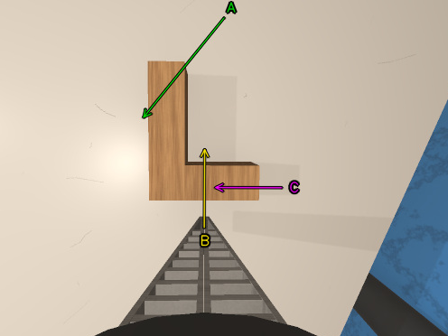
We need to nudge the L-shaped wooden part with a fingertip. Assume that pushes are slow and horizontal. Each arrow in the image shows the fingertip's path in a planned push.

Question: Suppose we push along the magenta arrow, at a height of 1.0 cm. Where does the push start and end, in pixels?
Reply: From (281, 187) to (215, 187)

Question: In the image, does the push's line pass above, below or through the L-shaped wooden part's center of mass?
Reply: Below it

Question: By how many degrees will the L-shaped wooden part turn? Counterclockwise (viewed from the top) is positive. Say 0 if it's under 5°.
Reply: -14
